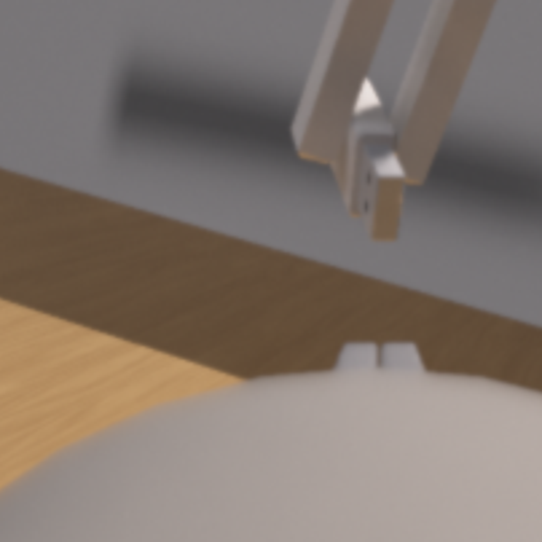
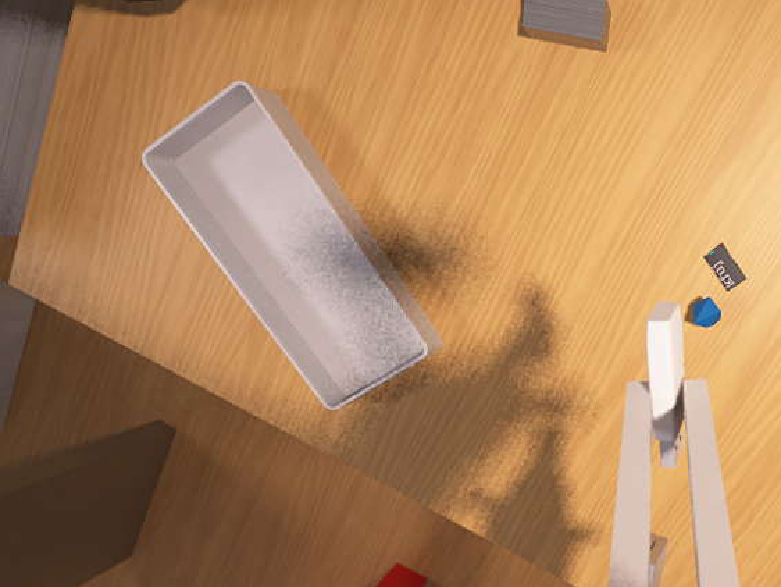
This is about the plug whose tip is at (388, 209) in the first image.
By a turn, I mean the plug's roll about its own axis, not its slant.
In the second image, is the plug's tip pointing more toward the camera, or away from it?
Away

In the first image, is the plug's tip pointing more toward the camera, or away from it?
Toward

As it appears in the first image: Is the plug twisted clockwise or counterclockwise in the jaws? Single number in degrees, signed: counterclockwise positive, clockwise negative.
+14

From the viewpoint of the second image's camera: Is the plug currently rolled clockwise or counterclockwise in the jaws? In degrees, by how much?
Clockwise, 14 deg
